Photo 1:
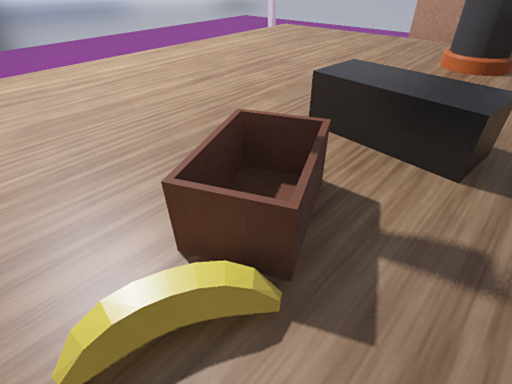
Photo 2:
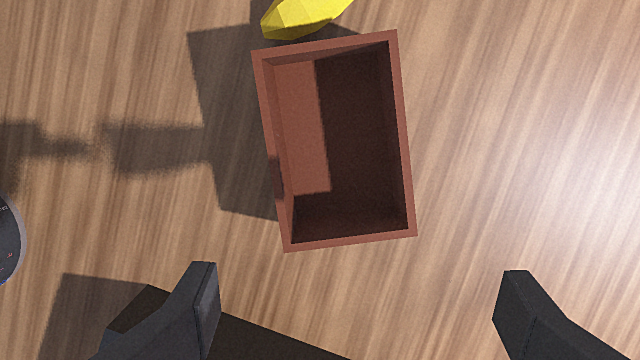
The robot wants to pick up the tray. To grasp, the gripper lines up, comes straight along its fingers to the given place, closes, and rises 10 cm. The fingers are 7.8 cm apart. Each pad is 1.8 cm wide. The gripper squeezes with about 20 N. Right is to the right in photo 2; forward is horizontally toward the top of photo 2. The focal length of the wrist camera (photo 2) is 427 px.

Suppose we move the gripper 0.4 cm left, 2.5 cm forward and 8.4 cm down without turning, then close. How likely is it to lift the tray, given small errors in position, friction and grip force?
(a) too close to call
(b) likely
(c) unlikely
b
